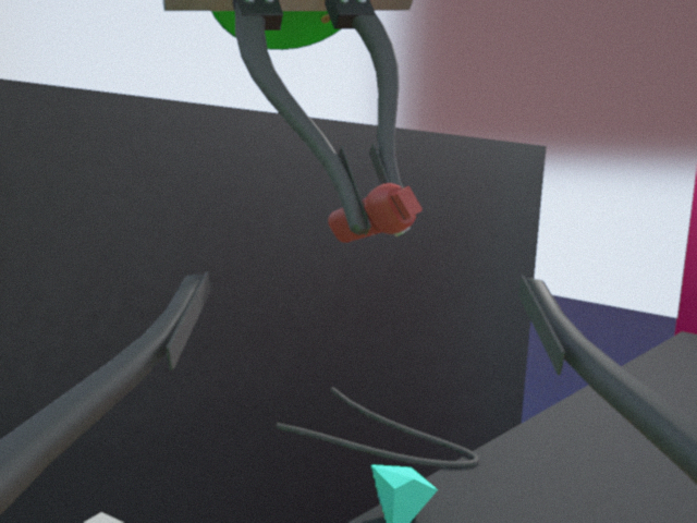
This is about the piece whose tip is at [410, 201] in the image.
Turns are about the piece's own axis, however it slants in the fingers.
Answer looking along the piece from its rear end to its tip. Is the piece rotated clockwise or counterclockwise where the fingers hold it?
Clockwise

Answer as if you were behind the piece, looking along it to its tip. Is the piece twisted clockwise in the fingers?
Yes

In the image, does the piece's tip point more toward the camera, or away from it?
Toward
